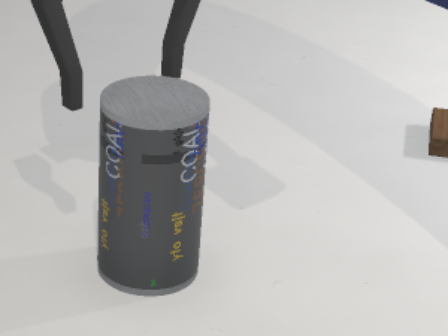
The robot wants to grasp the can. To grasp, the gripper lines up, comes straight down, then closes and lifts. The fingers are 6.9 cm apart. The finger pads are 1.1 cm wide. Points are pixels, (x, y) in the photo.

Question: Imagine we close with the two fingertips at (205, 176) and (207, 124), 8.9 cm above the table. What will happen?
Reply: It slips out as the fingers close.
